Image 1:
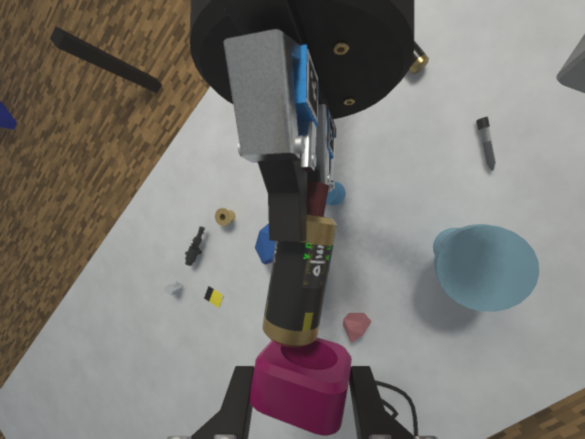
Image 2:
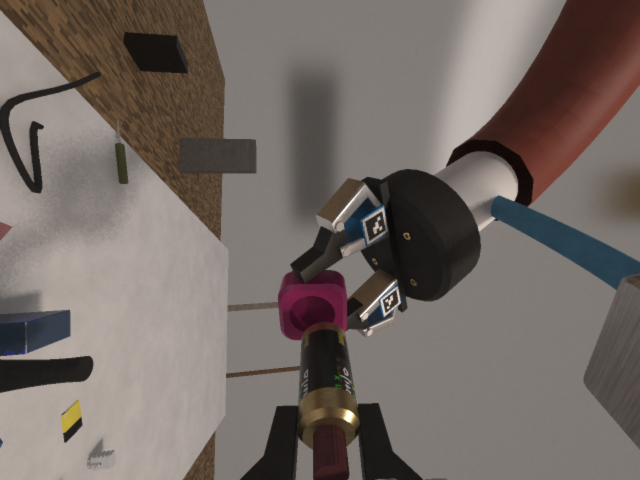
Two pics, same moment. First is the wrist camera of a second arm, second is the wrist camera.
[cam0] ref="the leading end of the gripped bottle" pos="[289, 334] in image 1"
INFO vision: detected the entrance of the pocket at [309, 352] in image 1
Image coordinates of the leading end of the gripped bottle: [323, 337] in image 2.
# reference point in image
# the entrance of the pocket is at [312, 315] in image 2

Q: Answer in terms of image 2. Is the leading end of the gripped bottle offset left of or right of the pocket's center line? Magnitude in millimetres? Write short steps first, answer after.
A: Leading end at [323, 337], pocket at [312, 315]
Gap along the axis ≈ 7.3 mm
Pushed straight in, it lands at [323, 327]
Its miss has a component of 11.8 px right
Scale that way ≈ 1.97 px/mm
Offset = 11.8 / 1.97 = 6.0 mm
Answer: right, 6.0 mm
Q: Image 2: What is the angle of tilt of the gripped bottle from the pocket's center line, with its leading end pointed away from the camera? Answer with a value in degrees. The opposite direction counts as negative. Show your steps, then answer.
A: If it were straight, the gripped bottle would be seen about 42° from end-on
It's seen about 41° from end-on
Its tail end leans 42 - 41 = 1° closer to the camera, so its leading end points farther from the camera
Answer: 1
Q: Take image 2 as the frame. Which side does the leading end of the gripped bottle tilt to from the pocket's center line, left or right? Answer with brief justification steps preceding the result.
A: Leading end at [323, 337]
50 mm back along its center line: [329, 444]
If it were straight, that would be at [323, 446]
The difference has a component of 5.8 px right
At about 3.07 px/mm, that's 5.8 / 3.07 = 1.9 mm
Its tail end leans asin(1.9 / 50) = 2° that way, so its leading end points left
Answer: left
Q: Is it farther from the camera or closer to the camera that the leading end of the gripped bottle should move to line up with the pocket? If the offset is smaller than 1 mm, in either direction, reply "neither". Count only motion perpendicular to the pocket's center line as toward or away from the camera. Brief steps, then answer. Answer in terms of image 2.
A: Image 2: leading end at [323, 337], pocket at [312, 315]
Image 1: leading end at [289, 334], pocket at [309, 352]
Let g be the gap along the axis, d the offset away from image 2's camera, and s the offset to the right in image 2
s ≈ 6.0 mm
In image 2 it looks 10.3 mm out along the axis: 0.61 g + 0.79 d - 0.03 s = 10.3
In image 1 it looks 4.5 mm out along the axis: 0.89 g + 0.09 d - 0.45 s = 4.5
Solving: g = 7.3 mm, d = 7.6 mm
Answer: closer
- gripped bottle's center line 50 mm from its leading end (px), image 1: [310, 207]
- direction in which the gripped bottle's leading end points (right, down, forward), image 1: [-0.17, 0.98, 0.05]
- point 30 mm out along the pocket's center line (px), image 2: [309, 362]
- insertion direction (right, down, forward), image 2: [-0.03, -0.38, 0.92]
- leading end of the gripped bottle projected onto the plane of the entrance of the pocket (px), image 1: [286, 353]
